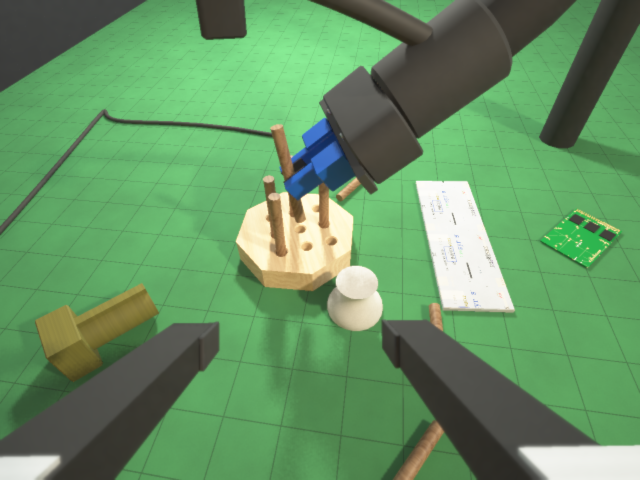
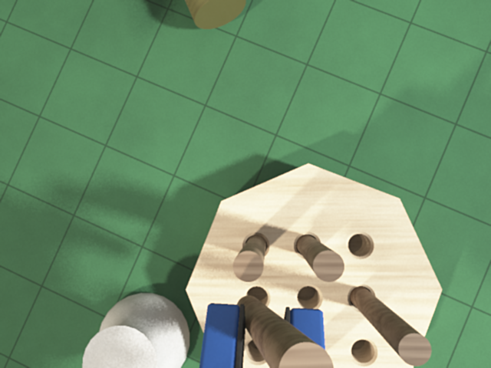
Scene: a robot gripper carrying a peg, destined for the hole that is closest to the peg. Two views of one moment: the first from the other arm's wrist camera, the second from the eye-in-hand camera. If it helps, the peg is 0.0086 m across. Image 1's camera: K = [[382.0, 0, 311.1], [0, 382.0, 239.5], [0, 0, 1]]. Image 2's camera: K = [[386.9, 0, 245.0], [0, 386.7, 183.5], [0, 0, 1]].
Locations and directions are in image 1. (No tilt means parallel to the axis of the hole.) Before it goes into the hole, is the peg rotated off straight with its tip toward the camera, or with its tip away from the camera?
It's rotated with its tip toward the camera.
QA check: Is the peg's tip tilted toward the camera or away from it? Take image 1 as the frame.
The tip is tilted 8° toward the camera.
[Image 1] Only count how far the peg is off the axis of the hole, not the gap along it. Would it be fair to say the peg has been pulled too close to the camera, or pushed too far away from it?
pulled
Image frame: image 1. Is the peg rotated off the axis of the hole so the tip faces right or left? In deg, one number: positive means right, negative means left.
9
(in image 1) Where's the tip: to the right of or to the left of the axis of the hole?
left
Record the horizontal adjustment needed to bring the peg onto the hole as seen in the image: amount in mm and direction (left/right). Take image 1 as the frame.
3.6 mm right
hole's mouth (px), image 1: [306, 246]
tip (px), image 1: [300, 219]
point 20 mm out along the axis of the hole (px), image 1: [305, 229]
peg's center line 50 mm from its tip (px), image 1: [285, 163]
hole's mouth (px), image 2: [256, 298]
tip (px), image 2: [248, 308]
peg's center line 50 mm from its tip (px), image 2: [274, 337]
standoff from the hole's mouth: 33.2 mm
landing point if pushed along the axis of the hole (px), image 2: [252, 288]
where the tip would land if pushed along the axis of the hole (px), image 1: [302, 248]
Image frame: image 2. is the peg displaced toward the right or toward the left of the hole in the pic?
toward the left
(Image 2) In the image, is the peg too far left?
Yes
